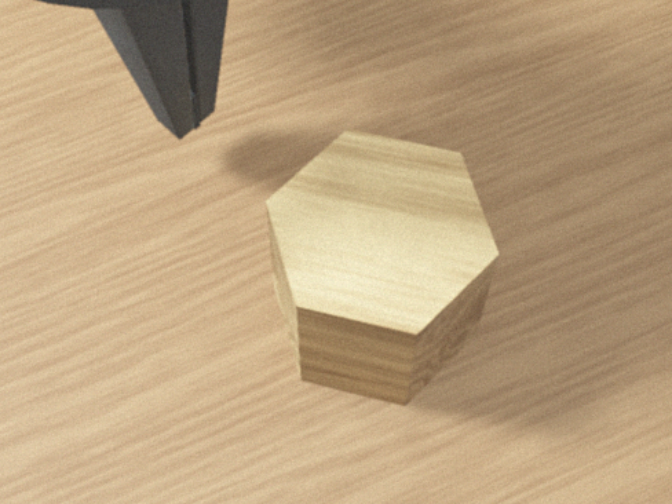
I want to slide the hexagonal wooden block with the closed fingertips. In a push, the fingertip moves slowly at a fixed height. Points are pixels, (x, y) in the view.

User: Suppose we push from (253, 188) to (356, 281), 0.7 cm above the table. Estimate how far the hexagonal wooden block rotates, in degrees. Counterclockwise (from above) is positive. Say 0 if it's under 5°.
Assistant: 0
